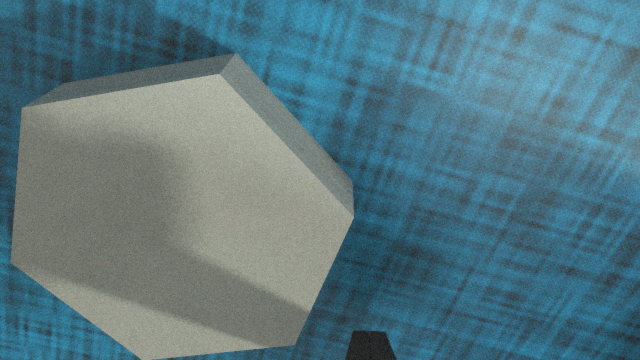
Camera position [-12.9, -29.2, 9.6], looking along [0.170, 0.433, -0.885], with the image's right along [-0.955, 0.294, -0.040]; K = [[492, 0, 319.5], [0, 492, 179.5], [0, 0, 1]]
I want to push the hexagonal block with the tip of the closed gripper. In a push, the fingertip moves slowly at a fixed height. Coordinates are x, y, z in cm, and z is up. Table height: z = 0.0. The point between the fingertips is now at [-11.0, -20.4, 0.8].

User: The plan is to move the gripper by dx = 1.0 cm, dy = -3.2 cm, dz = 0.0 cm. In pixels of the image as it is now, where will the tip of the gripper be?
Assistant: [285, 246]

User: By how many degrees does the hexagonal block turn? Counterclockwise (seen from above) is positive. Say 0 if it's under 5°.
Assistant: 12

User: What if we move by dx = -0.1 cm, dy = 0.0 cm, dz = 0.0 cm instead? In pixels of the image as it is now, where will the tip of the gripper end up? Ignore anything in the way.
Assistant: [371, 339]
